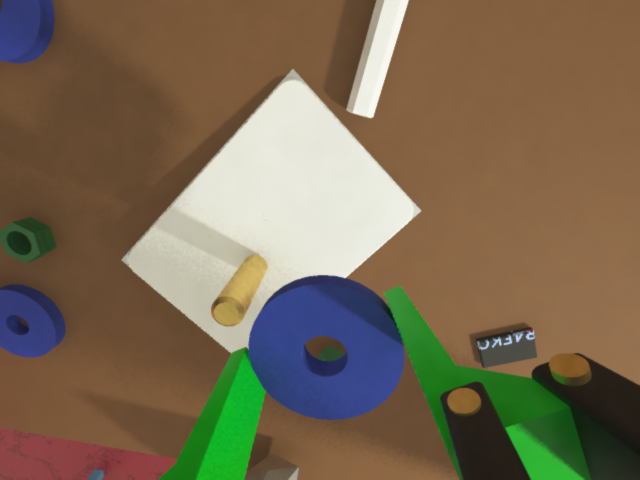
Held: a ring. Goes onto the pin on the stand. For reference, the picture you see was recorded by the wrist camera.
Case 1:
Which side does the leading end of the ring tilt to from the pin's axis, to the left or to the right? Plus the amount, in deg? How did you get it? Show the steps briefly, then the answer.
Leading end at (326, 342)
10 mm back along its center line: (323, 363)
If it were straight, that would be at (326, 363)
The difference has a component of 3.0 px to the left
At about 3.55 px/mm, that's 3.0 / 3.55 = 0.8 mm
Its tail end leans asin(0.8 / 10) = 5° that way, so its leading end points to the right
Answer: 5° right
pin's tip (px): (226, 313)
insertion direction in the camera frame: [0.02, -0.27, 0.96]
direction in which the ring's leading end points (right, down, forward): [0.11, -0.28, 0.96]

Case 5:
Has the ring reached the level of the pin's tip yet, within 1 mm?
no
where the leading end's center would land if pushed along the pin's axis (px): (326, 321)
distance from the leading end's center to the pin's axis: 34.8 mm
